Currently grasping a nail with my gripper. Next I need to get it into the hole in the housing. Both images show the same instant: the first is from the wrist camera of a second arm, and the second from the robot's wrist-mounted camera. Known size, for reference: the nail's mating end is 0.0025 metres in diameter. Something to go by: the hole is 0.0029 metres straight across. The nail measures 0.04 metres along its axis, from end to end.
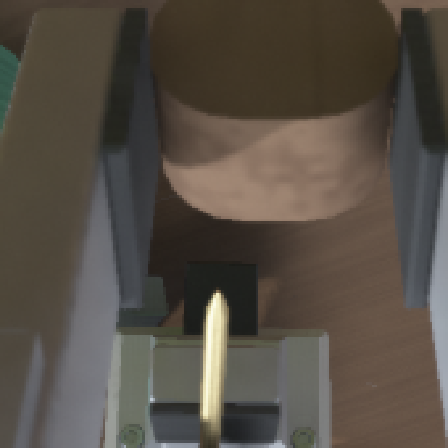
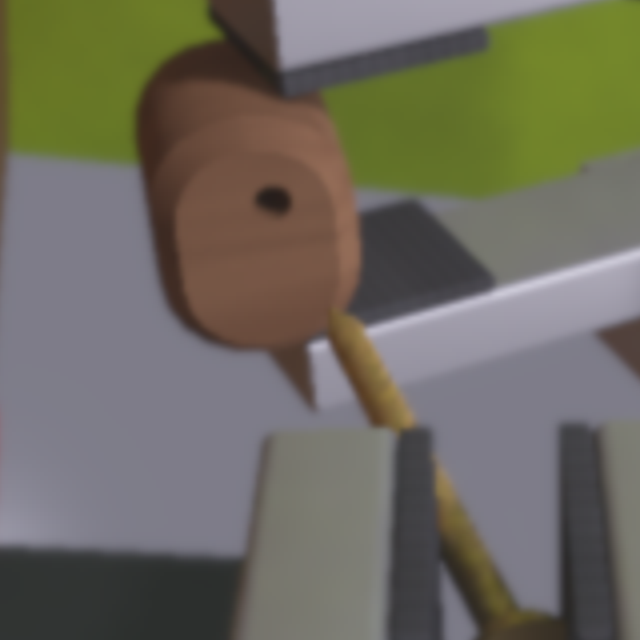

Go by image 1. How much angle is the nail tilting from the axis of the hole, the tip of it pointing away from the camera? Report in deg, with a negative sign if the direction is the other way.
5
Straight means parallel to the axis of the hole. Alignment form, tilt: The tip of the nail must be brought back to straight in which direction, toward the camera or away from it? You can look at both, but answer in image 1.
The tip must be brought back 5° toward the camera.
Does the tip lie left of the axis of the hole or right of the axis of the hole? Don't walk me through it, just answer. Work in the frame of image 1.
left
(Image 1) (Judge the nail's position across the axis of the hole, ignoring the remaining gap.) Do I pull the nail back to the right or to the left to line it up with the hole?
right
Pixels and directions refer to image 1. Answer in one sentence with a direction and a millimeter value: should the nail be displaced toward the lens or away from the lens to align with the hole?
It should be displaced 1.4 mm away from the lens.
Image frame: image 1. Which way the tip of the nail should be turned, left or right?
It should be turned to the left.
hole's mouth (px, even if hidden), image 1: (231, 171)
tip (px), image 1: (218, 290)
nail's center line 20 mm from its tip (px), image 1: (212, 390)
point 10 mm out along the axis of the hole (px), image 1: (234, 231)
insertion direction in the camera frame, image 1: [0.00, -0.59, -0.81]
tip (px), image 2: (331, 309)
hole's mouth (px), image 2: (272, 203)
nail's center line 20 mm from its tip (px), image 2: (414, 463)
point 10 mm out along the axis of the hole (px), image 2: (291, 270)
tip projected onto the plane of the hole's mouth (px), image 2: (291, 177)
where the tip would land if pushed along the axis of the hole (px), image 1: (210, 186)
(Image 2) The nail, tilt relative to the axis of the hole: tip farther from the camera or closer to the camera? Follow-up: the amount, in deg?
3 degrees farther
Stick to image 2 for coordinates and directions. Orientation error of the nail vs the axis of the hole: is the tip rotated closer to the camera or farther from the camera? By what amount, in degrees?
3 degrees farther
